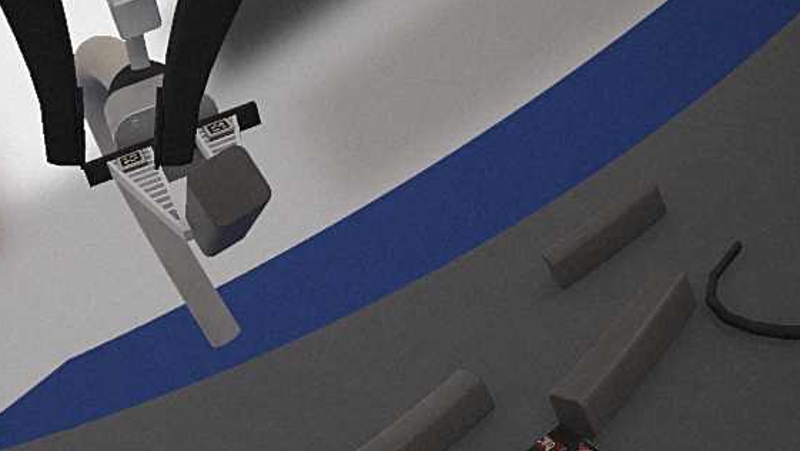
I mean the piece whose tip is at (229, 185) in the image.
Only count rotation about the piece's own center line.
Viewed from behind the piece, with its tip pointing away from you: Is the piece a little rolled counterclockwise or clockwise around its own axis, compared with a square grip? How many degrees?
10° clockwise

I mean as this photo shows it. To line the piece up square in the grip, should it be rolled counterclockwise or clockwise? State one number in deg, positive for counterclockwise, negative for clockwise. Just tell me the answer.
-10

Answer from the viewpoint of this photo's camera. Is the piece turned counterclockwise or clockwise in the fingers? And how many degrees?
10° counterclockwise

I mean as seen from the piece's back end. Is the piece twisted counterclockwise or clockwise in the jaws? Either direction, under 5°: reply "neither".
clockwise
